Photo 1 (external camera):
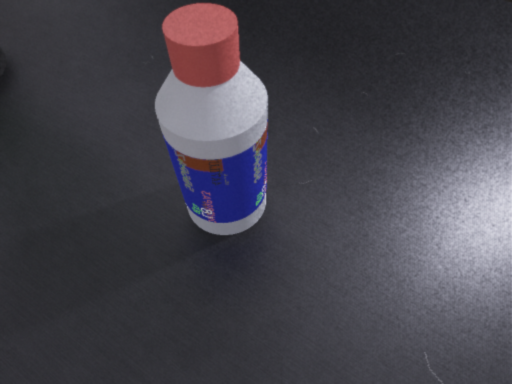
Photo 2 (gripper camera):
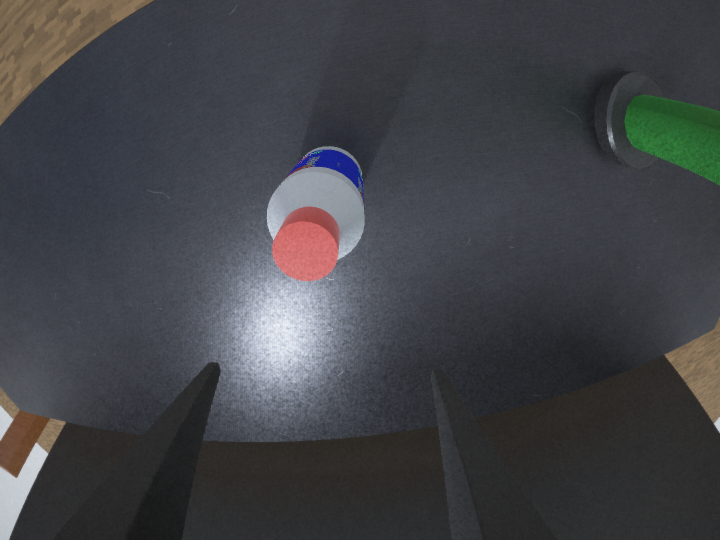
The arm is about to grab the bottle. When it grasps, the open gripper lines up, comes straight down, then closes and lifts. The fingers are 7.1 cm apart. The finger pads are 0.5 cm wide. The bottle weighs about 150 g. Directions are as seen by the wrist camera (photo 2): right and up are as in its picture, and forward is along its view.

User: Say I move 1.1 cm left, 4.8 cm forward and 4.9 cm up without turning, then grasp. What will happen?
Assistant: It's held firmly, and lifts cleanly.

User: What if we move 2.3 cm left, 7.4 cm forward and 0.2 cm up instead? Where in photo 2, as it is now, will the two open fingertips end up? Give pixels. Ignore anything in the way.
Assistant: (235, 324) and (361, 329)

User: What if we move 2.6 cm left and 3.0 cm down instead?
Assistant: (168, 431) and (352, 452)
